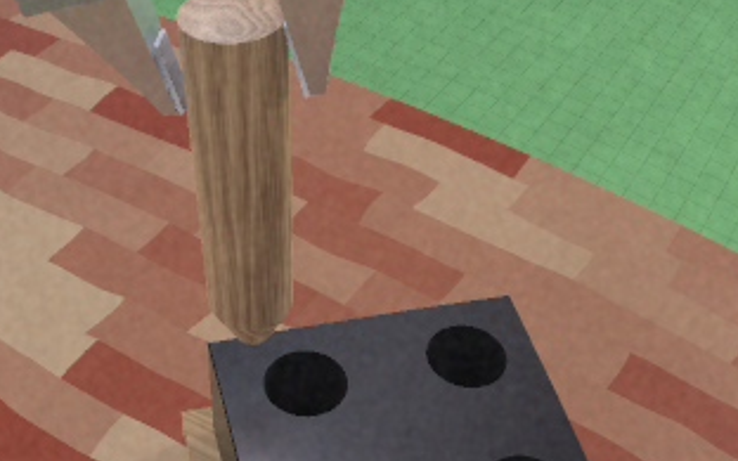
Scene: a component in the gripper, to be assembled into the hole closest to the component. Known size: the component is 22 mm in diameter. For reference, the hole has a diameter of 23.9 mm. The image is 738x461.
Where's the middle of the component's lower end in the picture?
(252, 330)
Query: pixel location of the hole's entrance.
(305, 382)
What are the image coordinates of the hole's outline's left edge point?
(263, 382)
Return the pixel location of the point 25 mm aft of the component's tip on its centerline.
(248, 265)
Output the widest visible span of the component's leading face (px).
38 px
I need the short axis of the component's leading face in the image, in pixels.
28 px
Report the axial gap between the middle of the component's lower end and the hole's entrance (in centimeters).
2.04 cm
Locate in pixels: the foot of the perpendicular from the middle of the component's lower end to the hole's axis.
(307, 334)
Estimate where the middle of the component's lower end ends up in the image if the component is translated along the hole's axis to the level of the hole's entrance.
(253, 378)
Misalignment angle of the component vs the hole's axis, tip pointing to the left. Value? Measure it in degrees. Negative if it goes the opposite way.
-1.5
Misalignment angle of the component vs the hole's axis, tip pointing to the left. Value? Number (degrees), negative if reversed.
-1.5
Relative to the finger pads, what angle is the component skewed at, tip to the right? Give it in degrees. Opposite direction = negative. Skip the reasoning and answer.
-13.4
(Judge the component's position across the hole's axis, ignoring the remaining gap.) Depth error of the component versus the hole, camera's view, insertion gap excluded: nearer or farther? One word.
farther
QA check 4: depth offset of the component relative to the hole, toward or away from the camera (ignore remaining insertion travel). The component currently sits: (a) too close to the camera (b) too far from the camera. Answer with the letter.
b
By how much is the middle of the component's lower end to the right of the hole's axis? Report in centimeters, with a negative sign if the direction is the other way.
-1.46
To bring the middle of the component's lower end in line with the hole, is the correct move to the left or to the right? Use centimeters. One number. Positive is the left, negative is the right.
-1.46
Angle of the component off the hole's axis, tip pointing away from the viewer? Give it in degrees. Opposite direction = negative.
+2.0
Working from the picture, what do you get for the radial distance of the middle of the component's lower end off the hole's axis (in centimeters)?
1.47 cm
